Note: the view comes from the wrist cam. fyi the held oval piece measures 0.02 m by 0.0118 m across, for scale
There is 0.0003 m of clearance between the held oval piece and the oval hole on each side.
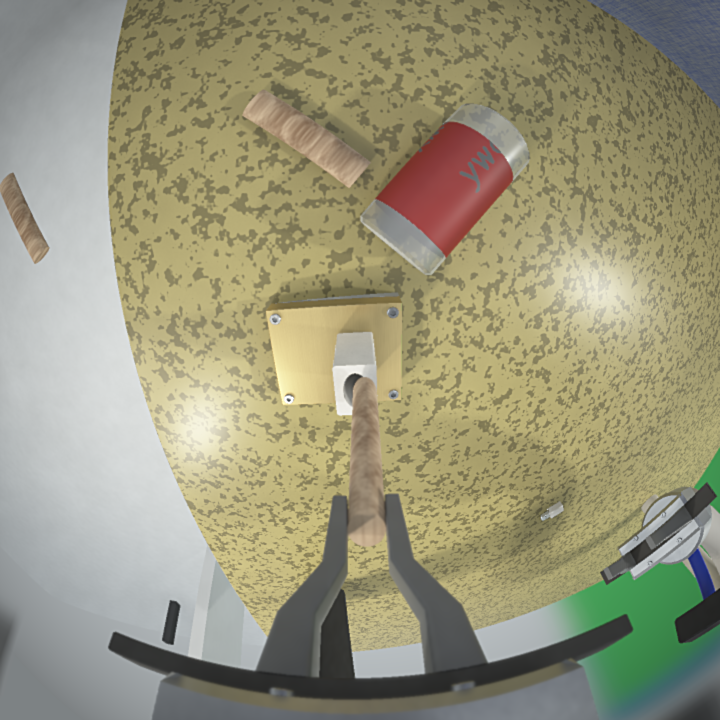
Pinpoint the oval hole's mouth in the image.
(355, 391)

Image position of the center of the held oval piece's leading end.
(365, 394)

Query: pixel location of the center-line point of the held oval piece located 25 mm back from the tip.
(365, 426)

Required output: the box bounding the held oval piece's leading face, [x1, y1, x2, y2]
[353, 377, 377, 410]

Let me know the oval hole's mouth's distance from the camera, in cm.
16.9 cm

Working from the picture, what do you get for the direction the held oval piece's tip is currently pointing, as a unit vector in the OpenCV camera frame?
[0.01, -0.46, 0.89]

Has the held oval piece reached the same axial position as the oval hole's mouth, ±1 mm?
no

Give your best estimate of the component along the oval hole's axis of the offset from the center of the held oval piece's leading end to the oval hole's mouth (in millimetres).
6.2 mm

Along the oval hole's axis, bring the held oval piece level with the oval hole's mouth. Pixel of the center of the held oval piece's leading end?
(364, 387)

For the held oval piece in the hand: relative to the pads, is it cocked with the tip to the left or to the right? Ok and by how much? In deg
right, 1.1 deg

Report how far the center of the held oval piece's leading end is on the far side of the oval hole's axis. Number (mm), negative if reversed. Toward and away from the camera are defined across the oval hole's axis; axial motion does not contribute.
-1.9

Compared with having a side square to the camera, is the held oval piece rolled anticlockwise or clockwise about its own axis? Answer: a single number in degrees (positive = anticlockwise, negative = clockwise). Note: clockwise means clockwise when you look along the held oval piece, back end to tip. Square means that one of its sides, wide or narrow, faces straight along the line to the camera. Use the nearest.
0.7

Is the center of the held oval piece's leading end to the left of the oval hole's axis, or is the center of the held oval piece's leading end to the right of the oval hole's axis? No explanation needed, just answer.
right

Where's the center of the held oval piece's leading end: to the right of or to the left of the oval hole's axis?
right

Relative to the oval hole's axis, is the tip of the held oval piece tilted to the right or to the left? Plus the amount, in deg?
right, 0.8 deg

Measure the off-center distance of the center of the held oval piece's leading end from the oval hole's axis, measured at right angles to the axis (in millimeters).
4.9 mm
